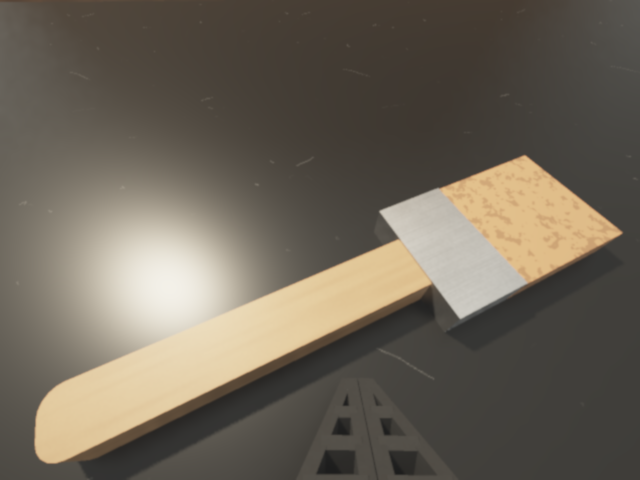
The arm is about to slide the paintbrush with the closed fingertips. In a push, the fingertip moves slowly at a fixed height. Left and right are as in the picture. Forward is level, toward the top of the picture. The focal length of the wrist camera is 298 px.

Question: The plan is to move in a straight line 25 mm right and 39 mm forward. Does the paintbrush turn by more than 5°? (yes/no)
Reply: no
